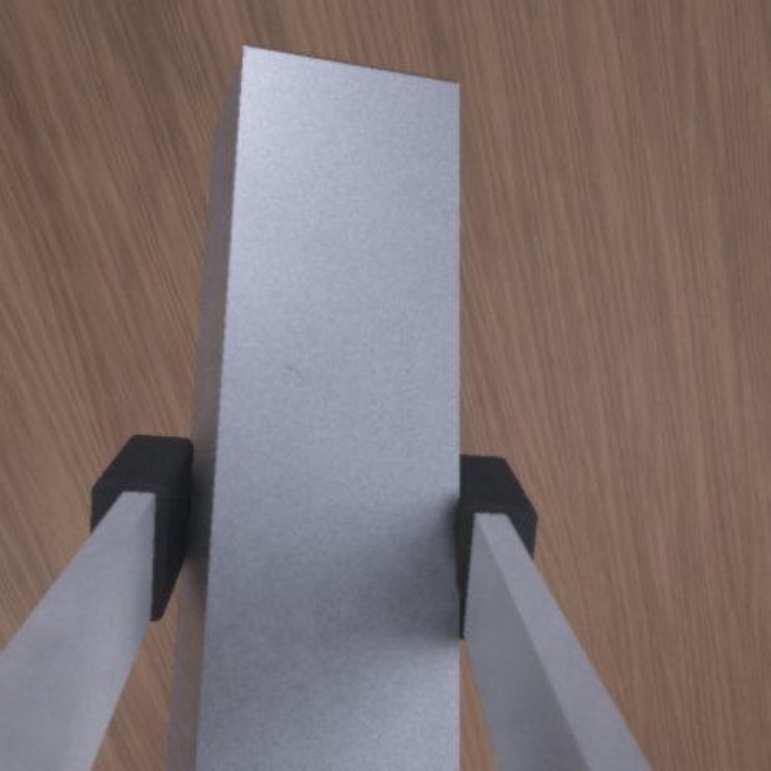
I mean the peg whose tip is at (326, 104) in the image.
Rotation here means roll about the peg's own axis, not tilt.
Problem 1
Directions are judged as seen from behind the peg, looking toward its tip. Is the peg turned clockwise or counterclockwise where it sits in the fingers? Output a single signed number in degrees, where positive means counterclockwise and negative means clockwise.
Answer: -15

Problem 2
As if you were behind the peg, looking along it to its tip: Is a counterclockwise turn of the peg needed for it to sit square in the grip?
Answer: Yes
